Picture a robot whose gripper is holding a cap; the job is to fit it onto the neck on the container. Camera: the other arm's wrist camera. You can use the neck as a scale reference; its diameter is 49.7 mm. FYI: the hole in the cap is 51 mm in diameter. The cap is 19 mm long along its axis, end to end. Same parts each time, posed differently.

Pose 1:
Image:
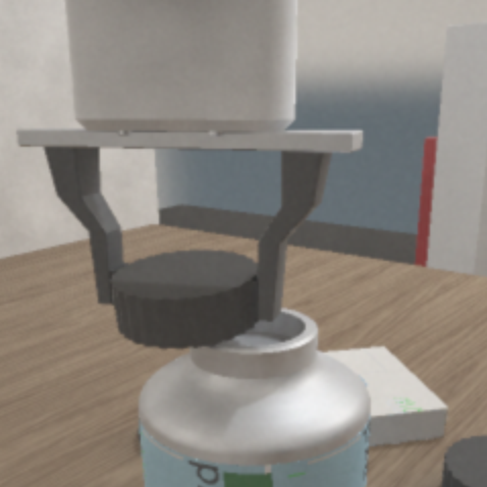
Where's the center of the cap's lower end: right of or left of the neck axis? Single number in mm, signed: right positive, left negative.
-24.4
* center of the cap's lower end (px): [189, 317]
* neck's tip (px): [253, 325]
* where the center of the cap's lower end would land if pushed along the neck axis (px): [190, 322]
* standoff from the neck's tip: 2.3 mm

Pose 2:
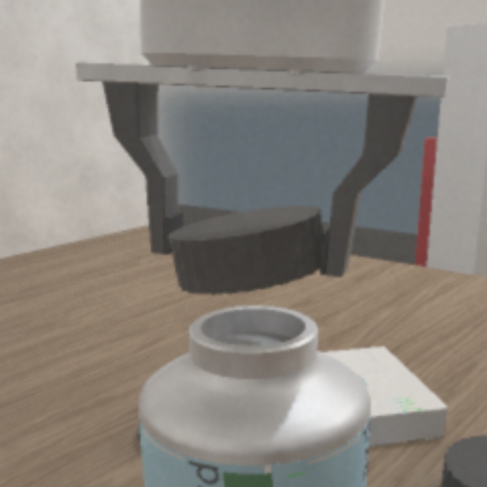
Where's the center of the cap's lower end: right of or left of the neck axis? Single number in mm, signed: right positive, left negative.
0.1
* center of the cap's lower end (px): [252, 271]
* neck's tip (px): [253, 325]
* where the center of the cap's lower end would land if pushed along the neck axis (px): [253, 325]
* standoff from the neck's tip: 21.6 mm

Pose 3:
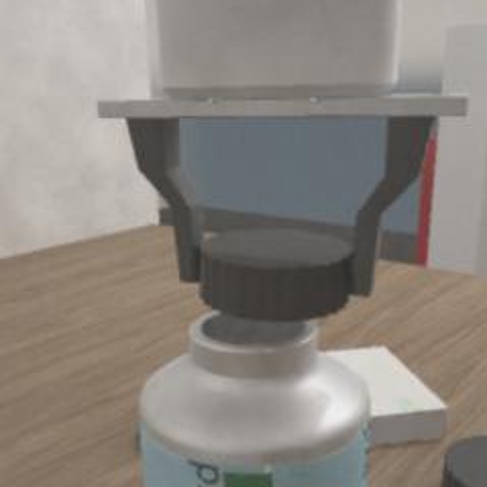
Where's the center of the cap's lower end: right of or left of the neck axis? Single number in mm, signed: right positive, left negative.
8.2
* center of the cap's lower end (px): [274, 295]
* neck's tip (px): [253, 325]
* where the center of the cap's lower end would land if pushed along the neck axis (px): [274, 325]
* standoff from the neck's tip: 12.5 mm

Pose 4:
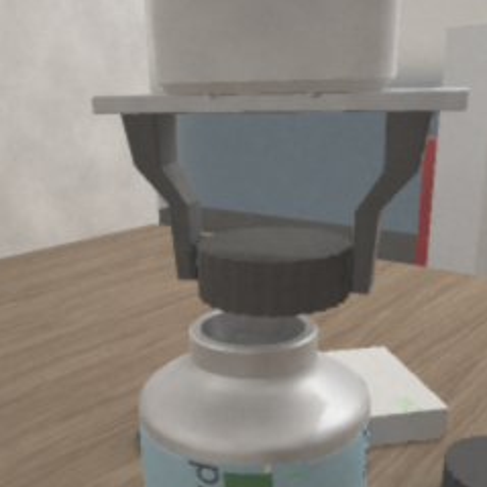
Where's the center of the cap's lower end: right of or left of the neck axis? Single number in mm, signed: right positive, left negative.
7.9
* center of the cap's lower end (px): [273, 292]
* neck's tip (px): [253, 325]
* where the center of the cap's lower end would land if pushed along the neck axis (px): [273, 327]
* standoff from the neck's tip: 14.3 mm
